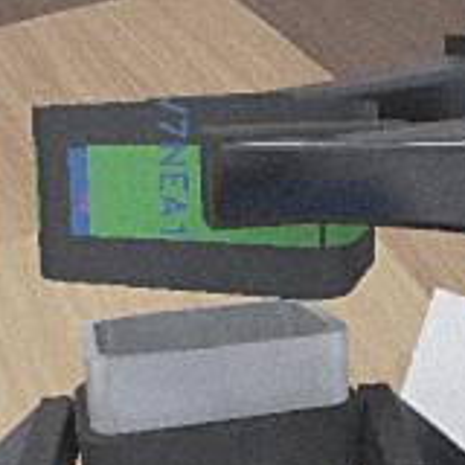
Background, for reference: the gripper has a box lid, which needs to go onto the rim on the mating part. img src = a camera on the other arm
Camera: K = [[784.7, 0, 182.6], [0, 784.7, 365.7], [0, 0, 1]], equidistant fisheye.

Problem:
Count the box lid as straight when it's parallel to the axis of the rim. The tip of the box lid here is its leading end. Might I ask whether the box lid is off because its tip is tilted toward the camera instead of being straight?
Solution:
No

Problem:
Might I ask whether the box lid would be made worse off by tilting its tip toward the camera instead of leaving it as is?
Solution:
No

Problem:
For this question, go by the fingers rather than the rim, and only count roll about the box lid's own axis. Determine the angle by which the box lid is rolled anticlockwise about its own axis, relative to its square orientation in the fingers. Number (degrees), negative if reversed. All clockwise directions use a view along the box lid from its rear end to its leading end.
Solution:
-31

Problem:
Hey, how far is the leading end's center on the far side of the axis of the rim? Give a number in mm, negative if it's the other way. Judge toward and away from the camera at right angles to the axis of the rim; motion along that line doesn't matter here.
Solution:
-9.7

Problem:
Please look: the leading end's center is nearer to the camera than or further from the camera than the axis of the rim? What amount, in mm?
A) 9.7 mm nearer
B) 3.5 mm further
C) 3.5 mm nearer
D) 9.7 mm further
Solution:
A

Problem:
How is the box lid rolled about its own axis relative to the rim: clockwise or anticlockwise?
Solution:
Clockwise

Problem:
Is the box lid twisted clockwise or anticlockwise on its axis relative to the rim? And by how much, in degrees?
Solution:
31° clockwise

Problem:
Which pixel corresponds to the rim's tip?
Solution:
(206,324)

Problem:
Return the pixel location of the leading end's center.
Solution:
(212,266)

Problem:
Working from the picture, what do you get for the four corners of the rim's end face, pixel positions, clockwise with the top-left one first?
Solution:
(77,320), (301,295), (355,330), (82,363)

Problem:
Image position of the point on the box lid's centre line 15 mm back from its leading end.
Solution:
(211,179)

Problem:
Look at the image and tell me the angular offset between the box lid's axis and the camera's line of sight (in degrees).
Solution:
78

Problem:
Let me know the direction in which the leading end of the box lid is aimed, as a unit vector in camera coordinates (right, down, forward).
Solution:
[0.02, 0.95, 0.32]

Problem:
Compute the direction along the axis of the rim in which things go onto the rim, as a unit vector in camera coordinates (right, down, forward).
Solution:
[0.08, 0.95, 0.29]

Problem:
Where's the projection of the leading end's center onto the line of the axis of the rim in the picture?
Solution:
(201,258)

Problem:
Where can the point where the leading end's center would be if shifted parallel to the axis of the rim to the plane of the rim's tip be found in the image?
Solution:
(217,337)
